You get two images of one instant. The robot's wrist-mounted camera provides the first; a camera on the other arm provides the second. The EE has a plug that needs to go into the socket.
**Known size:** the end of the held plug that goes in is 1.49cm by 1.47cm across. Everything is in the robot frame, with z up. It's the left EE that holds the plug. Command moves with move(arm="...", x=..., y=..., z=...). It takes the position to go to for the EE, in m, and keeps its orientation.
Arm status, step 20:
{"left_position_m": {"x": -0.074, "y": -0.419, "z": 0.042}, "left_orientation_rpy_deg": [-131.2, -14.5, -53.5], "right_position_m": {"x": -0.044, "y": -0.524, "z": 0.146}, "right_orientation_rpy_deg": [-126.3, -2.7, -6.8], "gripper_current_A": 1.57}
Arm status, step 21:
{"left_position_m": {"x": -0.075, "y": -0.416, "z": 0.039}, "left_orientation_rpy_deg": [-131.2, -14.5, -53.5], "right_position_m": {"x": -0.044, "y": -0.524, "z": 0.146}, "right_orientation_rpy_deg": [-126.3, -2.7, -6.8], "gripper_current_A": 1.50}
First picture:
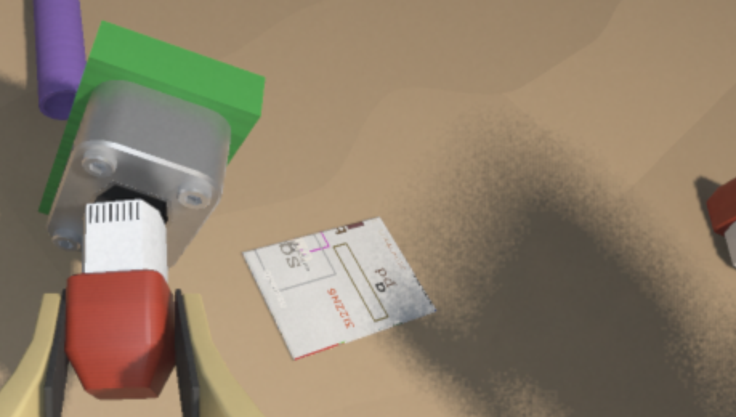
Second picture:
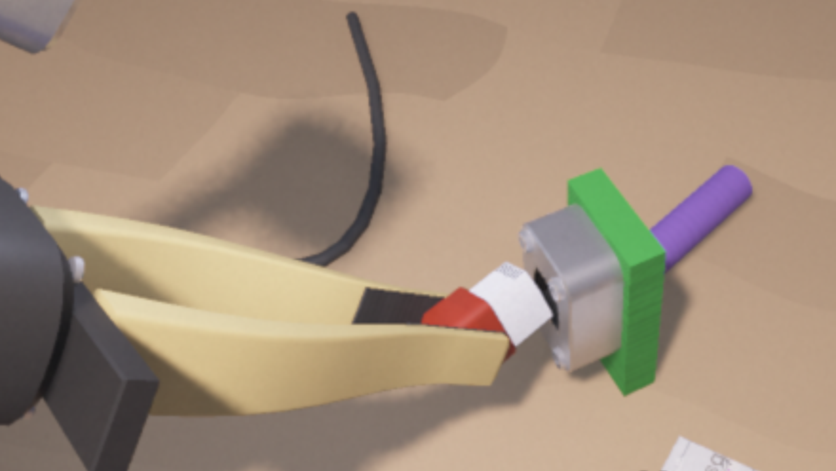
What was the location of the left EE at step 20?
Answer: {"x": -0.074, "y": -0.419, "z": 0.042}
